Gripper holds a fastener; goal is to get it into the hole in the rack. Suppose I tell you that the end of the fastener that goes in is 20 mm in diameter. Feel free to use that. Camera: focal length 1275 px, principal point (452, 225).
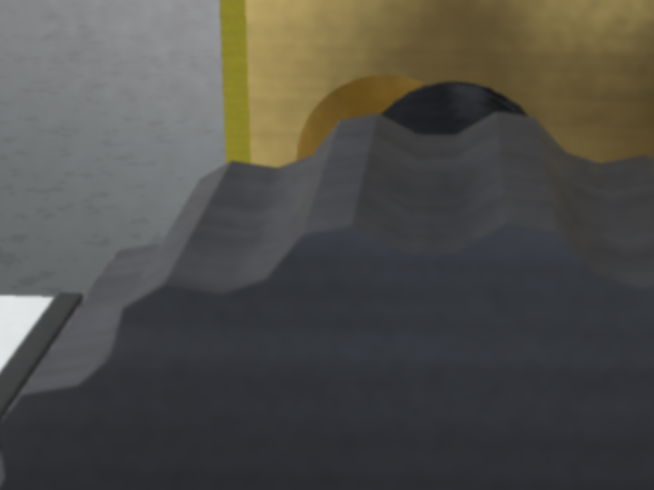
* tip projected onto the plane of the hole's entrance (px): (454, 146)

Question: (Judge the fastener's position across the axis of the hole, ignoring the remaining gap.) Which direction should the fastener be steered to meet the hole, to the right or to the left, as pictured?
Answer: It should be steered to the left.
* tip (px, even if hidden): (453, 168)
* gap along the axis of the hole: 7.6 mm
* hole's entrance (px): (387, 163)

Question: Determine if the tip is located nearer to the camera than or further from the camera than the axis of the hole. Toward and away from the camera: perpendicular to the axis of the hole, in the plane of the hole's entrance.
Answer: nearer

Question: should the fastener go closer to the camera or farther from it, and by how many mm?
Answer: farther from the camera, 2.9 mm
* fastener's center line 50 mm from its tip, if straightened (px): (447, 402)
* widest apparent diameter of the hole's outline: 182 px
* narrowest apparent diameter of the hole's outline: 172 px
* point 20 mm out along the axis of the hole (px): (375, 229)
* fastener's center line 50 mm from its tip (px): (448, 402)
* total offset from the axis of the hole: 7.7 mm
